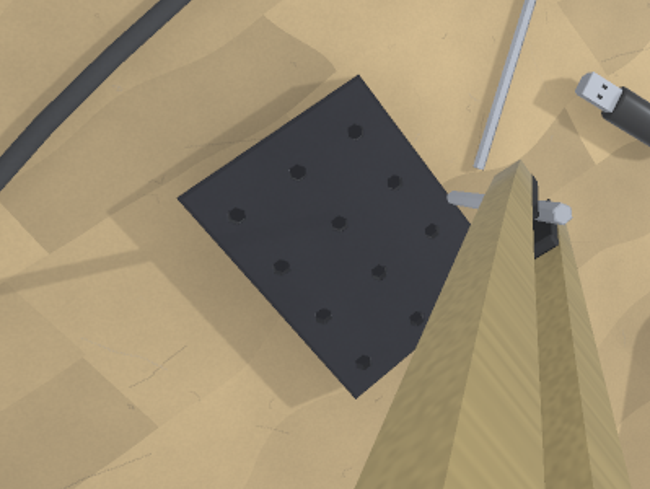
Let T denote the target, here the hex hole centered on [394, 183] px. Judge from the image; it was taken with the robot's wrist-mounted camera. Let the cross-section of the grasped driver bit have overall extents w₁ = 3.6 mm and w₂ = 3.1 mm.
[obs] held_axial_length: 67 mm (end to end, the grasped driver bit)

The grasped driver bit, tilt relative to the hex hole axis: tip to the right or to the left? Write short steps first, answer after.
Tip at (453,197)
50 mm back along its center line: (524,208)
If it were straight, that would be at (514,232)
The difference has a component of 9.8 px to the right
At about 5.28 px/mm, that's 9.8 / 5.28 = 1.9 mm
Its tail end leans asin(1.9 / 50) = 2° that way, so its tip points to the left
So: left
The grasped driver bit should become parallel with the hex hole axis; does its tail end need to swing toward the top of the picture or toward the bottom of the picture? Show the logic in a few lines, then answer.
Tip at (453,197)
50 mm back along its center line: (524,208)
If it were straight, that would be at (514,232)
The difference has a component of 23.2 px toward the top of the picture
At about 5.5 px/mm, that's 23.2 / 5.5 = 4.2 mm
Its tail end leans asin(4.2 / 50) = 5° that way, so its tip points toward the bottom of the picture
So: down
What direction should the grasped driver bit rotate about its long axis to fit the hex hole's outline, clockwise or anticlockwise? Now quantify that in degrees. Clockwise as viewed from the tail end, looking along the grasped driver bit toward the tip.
Hard to tell from this view: probably between 6 deg clockwise and 24 deg anticlockwise. I'd look again from closer, or from another side.
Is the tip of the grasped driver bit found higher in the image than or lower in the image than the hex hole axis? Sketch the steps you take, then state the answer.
Tip at (453,197), hex hole at (394,183)
Gap along the axis ≈ 19.1 mm
Pushed straight in, it lands at (438,189)
Its miss has a component of 7.9 px toward the bottom of the picture
Scale that way ≈ 3.59 px/mm
Offset = 7.9 / 3.59 = 2.2 mm
So: lower
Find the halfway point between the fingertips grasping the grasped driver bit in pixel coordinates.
(531,197)
